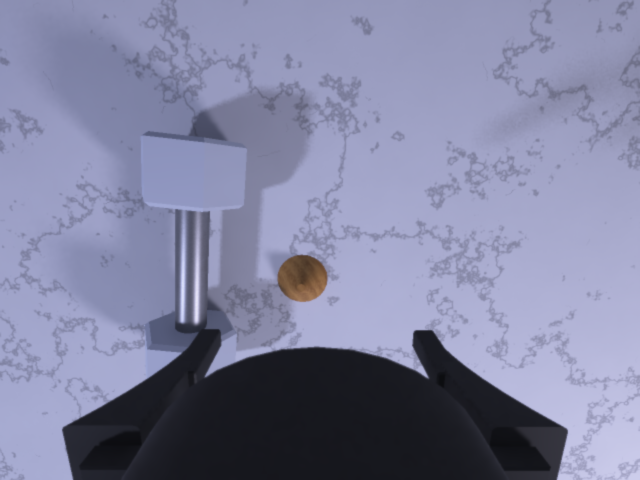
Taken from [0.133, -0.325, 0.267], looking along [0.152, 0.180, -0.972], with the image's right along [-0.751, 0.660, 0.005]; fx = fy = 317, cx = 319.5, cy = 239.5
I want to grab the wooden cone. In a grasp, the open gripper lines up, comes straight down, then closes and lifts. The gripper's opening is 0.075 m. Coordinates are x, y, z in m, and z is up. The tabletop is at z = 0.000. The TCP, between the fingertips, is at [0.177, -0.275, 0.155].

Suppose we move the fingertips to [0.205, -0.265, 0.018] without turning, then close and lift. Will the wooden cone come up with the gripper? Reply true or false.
false

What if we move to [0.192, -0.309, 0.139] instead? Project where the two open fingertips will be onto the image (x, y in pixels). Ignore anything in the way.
[150, 283] and [325, 284]

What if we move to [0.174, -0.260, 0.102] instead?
[271, 301] and [405, 302]
